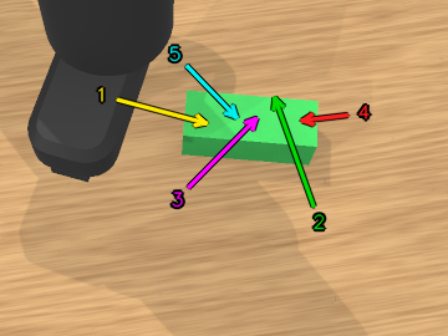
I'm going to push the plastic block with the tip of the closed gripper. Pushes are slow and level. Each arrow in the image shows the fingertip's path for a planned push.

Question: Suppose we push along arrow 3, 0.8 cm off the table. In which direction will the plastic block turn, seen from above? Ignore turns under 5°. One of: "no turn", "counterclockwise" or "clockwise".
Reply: clockwise
